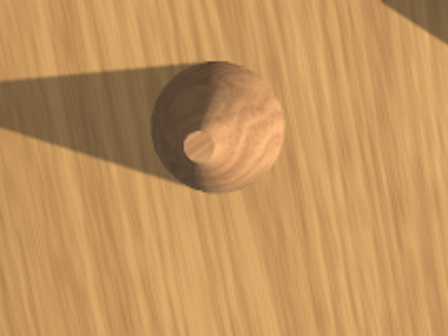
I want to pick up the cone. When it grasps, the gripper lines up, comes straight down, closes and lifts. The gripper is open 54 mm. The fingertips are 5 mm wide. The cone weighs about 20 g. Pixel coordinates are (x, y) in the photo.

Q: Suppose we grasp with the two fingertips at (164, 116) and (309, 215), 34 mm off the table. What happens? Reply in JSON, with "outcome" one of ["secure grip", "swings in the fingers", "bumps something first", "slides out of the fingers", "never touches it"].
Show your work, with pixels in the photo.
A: Way in: clear.
The fingers overlap it by 15 mm from their tips.
Width at the pads: 19 mm
Once gripped, the pads press on it about 20° from head-on.
Weight: about 20 g
Center of mass: (212, 132), 1 mm horizontally from the middle of where it's gripped
The pads can hold that.
Answer: {"outcome": "secure grip"}
